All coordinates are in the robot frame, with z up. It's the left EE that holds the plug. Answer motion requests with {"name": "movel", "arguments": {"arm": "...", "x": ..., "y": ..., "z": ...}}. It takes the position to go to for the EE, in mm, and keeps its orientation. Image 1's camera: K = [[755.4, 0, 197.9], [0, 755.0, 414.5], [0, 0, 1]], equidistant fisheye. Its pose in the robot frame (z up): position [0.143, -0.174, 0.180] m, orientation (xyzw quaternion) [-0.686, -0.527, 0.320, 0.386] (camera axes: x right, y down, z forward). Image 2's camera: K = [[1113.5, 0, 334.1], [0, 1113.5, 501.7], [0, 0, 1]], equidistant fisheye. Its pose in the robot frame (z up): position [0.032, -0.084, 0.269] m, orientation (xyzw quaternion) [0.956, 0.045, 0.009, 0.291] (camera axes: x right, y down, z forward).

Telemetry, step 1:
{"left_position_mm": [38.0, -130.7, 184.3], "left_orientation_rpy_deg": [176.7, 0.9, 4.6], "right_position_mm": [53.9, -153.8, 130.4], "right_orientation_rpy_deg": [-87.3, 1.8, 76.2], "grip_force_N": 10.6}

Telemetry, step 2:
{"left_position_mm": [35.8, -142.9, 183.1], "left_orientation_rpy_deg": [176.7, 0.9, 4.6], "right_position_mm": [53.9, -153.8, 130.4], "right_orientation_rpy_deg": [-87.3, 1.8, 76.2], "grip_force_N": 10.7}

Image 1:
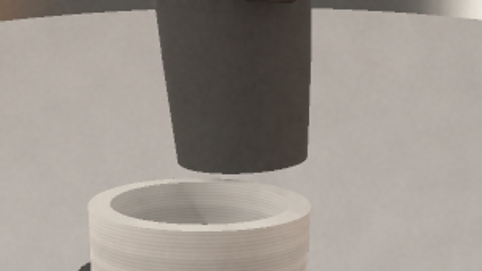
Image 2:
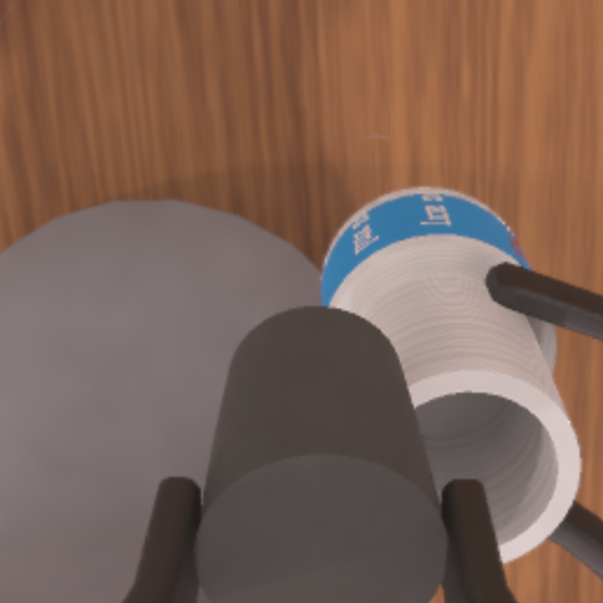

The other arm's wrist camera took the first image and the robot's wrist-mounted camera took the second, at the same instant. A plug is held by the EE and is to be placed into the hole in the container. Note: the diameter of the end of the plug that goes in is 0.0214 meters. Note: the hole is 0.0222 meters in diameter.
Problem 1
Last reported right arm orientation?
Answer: [-87.3, 1.8, 76.2]
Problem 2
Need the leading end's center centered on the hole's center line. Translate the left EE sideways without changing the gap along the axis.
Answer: {"name": "movel", "arguments": {"arm": "left", "x": 54.6, "y": -154.1, "z": 183.2}}
